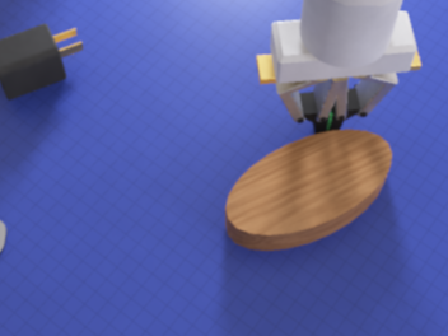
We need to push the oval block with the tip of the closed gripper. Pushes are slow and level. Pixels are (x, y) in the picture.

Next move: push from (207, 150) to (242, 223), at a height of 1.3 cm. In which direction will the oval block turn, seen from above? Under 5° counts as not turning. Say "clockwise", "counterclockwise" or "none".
counterclockwise
